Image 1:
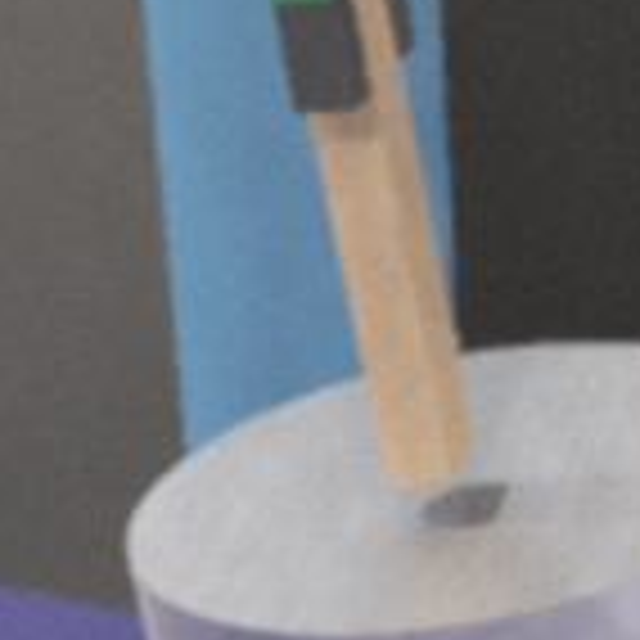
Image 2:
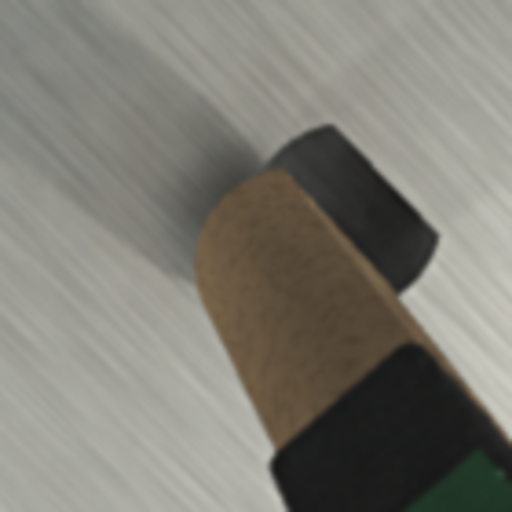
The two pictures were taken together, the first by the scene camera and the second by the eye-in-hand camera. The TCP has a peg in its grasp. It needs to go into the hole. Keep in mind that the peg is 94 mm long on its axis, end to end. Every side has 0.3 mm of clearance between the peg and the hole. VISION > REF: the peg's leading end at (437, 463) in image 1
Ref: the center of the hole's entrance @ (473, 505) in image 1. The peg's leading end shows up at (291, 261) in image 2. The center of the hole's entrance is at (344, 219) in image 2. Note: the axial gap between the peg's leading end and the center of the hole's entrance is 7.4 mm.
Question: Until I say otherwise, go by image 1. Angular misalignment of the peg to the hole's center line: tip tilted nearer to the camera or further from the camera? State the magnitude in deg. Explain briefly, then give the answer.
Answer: If it were straight, the peg would be seen about 68° from end-on
It's seen about 65° from end-on
Its rear end leans 68 - 65 = 3° nearer to the camera, so its tip points further from the camera
Answer: 3° further

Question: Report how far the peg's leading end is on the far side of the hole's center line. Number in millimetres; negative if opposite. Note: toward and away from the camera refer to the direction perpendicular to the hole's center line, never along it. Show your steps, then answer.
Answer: Image 1: tip at (437, 463), hole at (473, 505)
Image 2: tip at (291, 261), hole at (344, 219)
Let g be the gap along the axis, d the offset away from image 1's camera, and s the offset to the right in image 1
s ≈ -4.8 mm
In image 1 it looks 8.6 mm out along the axis: 0.92 g + 0.39 d = 8.6
In image 2 it looks 0.1 mm out along the axis: 0.29 g - 0.87 d - 0.39 s = 0.1
Solving: g = 7.4 mm, d = 4.5 mm
Answer: +4.5

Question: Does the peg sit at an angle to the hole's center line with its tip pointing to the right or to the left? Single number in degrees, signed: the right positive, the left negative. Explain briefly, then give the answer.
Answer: Tip at (437, 463)
50 mm back along its center line: (383, 206)
If it were straight, that would be at (386, 202)
The difference has a component of 3.8 px to the left
At about 5.77 px/mm, that's 3.8 / 5.77 = 0.7 mm
Its rear end leans asin(0.7 / 50) = 1° that way, so its tip points to the right
Answer: +1

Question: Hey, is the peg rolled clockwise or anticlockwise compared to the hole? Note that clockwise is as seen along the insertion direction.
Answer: clockwise
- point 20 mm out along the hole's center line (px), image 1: (453, 403)
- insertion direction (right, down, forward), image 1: [0.16, 0.91, 0.37]
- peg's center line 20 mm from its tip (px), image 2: (335, 326)
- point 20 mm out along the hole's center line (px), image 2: (385, 271)
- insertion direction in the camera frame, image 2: [-0.02, -0.24, 0.97]
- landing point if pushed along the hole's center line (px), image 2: (279, 242)
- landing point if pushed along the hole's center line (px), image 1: (444, 500)

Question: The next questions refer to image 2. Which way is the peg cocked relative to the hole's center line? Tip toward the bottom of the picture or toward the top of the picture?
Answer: up

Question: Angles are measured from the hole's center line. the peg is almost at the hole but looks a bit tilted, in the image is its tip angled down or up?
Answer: its tip is angled up.
